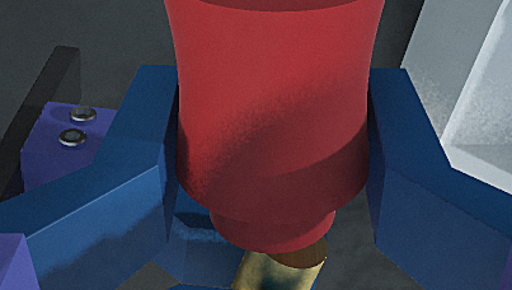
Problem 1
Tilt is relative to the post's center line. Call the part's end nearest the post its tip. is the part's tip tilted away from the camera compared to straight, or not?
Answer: yes
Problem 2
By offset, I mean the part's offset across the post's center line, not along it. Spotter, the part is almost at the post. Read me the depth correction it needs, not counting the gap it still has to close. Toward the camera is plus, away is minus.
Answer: +1.4 mm
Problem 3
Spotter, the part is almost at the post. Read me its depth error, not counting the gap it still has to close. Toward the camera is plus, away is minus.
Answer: -1.4 mm
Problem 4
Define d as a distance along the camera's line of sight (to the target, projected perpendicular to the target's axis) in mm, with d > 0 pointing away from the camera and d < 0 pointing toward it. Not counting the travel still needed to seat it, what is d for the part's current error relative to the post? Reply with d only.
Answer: 1.4
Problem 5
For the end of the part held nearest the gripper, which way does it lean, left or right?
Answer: left
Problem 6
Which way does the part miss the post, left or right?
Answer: left
